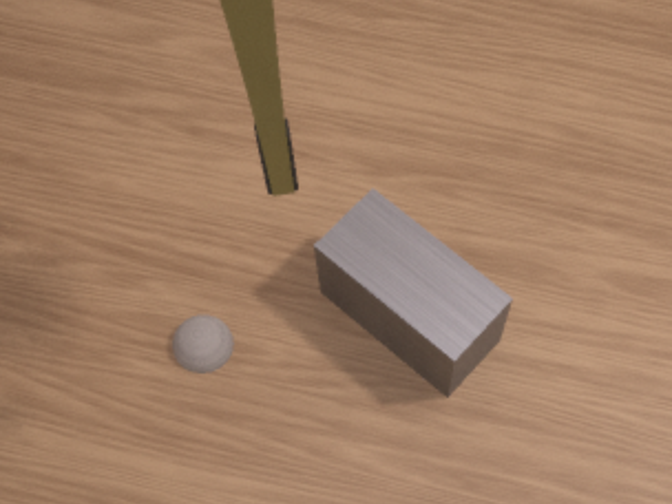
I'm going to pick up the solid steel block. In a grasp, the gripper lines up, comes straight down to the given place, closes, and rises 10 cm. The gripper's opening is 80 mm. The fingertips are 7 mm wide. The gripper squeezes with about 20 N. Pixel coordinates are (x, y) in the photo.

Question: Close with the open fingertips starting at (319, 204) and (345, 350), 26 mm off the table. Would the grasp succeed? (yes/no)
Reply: no
